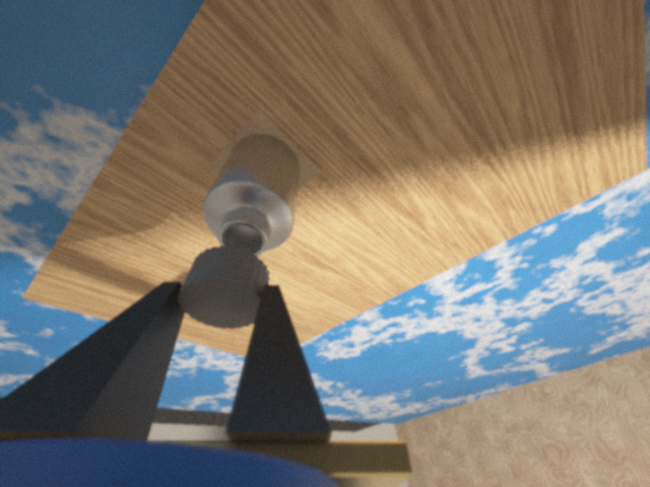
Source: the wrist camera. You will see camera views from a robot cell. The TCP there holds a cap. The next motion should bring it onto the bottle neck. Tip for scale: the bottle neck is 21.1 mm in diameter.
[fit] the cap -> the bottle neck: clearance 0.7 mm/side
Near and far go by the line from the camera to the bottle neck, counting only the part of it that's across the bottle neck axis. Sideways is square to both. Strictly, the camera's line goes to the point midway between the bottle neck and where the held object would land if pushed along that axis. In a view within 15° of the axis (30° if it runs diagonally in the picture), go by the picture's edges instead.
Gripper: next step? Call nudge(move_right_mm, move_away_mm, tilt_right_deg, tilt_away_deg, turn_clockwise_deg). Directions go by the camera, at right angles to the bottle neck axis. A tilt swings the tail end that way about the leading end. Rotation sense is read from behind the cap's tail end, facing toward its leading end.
nudge(0.2, -0.4, 0, 0, 0)

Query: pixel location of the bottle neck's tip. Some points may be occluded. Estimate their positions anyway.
(242, 241)

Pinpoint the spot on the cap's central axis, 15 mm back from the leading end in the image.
(222, 305)

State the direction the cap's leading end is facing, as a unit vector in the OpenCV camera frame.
[-0.01, -0.67, 0.74]

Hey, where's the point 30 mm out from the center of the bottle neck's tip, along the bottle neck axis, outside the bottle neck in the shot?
(225, 298)

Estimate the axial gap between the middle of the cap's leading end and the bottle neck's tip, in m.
0.018 m

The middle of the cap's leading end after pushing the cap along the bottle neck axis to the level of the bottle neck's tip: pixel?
(241, 241)

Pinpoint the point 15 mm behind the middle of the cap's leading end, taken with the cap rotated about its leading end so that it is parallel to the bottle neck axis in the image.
(221, 305)

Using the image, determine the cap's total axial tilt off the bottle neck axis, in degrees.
0°
